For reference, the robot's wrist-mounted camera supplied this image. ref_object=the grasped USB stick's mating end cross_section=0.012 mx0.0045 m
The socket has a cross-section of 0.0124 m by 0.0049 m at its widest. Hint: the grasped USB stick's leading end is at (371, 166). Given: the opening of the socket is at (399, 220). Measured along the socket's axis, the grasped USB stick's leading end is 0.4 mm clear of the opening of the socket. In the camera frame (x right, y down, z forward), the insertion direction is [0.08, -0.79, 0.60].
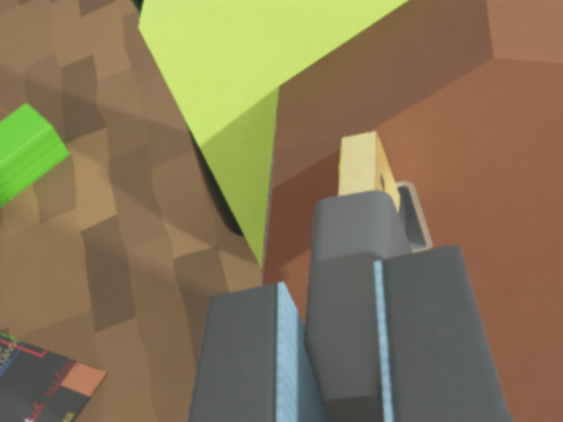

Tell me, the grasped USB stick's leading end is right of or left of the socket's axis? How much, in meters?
left, 0.0035 m
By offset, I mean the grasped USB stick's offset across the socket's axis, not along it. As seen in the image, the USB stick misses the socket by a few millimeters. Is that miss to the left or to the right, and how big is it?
To the left, 3.5 mm
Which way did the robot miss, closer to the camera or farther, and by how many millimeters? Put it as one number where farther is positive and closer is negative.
-10.4 mm
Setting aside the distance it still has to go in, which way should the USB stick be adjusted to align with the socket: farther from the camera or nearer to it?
Farther
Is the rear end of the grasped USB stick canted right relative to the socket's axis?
no
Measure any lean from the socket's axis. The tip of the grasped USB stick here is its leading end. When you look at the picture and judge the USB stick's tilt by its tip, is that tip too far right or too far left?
The tip is too far right.
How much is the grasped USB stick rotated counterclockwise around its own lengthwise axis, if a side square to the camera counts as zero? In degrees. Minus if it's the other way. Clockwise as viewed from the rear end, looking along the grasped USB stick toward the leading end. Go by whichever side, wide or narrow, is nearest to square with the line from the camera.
16
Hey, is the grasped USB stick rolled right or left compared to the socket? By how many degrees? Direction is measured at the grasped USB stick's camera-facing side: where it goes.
0°
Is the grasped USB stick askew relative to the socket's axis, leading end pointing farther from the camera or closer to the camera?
closer
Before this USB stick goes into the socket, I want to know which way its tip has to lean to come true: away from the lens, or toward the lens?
Away from the lens
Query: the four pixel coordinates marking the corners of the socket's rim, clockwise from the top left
(370, 192), (407, 184), (427, 246), (392, 253)
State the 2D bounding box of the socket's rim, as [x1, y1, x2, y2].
[370, 184, 427, 253]
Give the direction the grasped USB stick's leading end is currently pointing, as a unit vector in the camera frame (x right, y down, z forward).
[0.12, -0.81, 0.57]
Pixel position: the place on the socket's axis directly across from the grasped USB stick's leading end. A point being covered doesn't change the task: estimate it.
(399, 222)
